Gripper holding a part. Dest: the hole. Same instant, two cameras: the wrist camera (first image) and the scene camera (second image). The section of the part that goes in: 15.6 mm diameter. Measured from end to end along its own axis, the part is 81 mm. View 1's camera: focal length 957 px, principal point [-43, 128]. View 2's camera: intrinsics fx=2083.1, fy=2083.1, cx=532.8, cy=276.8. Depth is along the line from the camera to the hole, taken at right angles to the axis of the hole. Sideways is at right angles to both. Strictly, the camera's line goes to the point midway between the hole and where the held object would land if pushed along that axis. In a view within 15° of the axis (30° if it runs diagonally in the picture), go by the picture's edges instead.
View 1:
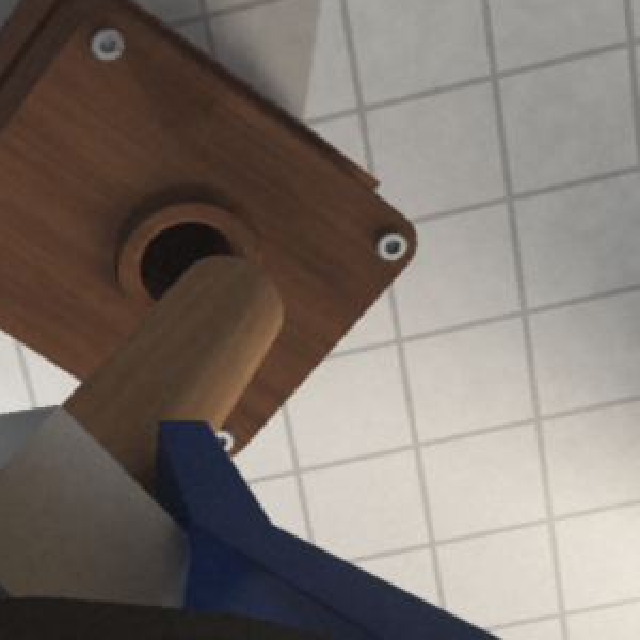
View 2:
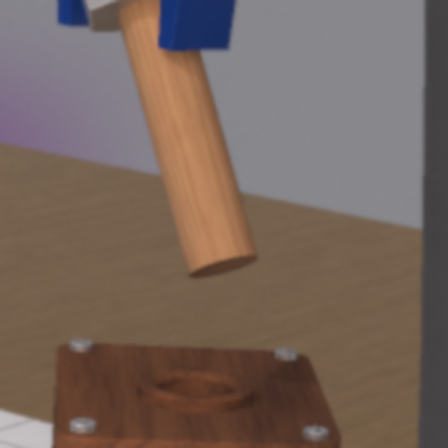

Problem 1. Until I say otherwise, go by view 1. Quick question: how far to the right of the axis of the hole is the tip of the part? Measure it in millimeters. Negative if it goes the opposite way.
2.7
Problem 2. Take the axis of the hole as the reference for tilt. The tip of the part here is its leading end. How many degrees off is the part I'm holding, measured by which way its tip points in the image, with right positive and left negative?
26°
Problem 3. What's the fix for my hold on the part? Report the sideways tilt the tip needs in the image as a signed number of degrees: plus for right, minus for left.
-26°
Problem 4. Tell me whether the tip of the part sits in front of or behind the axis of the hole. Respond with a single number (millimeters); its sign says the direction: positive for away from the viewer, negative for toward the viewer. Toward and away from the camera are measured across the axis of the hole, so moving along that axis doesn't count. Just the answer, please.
-4.9
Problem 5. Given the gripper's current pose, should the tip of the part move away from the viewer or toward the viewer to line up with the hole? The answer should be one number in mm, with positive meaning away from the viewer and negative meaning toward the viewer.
4.9
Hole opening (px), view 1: [189, 269]
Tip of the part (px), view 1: [228, 305]
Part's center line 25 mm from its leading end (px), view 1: [171, 380]
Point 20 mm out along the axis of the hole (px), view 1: [217, 321]
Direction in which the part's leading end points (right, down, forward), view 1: [0.52, -0.23, 0.82]
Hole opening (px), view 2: [196, 383]
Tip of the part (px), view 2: [223, 266]
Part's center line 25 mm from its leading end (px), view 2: [193, 159]
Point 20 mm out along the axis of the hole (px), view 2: [202, 294]
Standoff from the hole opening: 25.7 mm
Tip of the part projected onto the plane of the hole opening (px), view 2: [215, 379]
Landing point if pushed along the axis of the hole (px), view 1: [190, 240]
